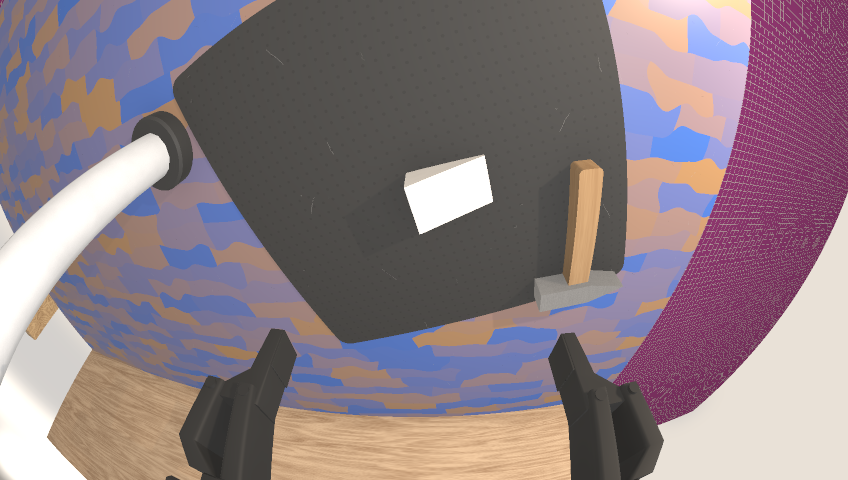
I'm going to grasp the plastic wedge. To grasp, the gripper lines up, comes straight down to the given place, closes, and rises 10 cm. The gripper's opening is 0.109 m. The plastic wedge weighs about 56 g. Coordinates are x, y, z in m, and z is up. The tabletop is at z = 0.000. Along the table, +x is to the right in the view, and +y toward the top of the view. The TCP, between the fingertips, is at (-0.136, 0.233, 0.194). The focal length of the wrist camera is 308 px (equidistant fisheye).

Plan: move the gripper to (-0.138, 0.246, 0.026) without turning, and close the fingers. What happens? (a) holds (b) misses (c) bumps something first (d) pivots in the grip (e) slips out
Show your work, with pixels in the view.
Open fingertips: (356, 161) and (488, 163)
Their height above the table: 0.026 m
Way in: clear.
Between the pads: nothing. They close 0.009 m to the side of it.
Answer: b
